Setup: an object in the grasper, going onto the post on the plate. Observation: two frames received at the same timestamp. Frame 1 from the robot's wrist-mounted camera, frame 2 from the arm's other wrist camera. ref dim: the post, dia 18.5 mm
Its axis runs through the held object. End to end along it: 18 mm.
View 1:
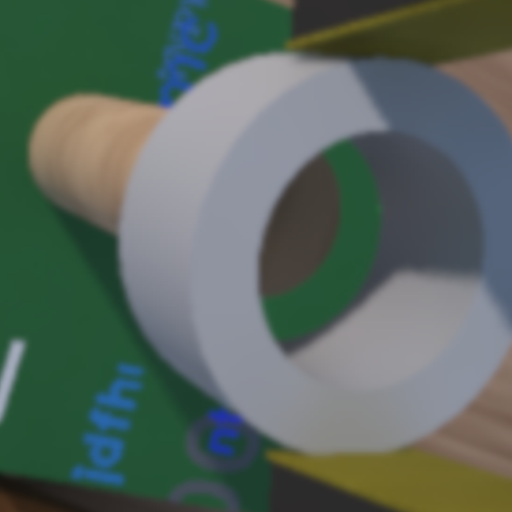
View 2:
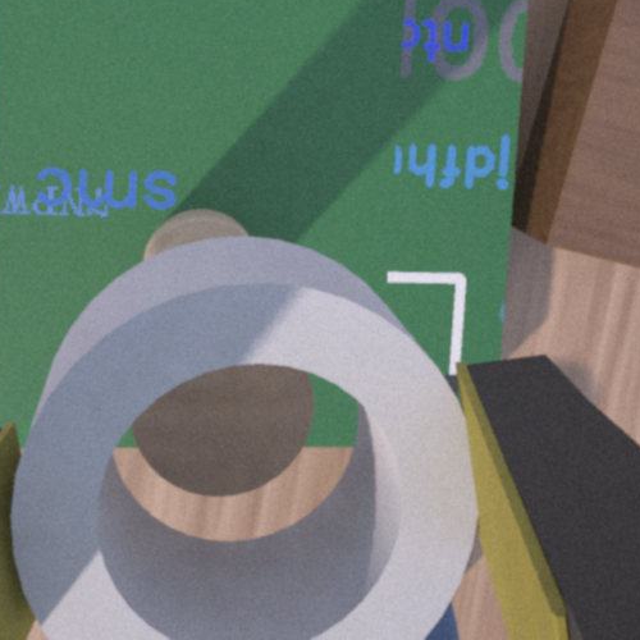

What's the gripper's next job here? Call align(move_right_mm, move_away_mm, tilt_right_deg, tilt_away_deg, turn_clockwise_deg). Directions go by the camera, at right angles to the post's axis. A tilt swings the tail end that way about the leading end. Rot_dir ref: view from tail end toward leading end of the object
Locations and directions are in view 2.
align(-1.0, 0.0, 0, 0, 0)
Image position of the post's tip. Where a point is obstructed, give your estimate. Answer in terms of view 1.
(266, 214)
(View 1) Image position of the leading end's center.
(283, 229)
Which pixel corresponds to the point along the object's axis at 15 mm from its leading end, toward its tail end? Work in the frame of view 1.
(358, 256)
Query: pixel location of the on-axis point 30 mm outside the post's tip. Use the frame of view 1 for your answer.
(428, 268)
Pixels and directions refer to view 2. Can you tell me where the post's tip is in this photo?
(223, 409)
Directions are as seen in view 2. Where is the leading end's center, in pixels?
(236, 422)
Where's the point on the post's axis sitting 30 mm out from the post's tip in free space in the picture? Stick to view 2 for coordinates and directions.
(248, 570)
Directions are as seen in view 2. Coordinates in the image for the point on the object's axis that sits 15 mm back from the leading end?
(249, 494)
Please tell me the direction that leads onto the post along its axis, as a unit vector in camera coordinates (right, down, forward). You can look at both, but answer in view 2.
[-0.13, -0.11, 0.98]
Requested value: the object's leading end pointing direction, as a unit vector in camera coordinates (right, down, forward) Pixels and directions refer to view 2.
[-0.13, -0.11, 0.98]
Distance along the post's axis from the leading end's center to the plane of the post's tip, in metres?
0.0041 m
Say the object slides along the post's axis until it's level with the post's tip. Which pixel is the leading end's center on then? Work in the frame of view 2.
(233, 406)
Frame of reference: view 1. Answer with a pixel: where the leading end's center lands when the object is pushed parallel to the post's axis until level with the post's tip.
(265, 223)
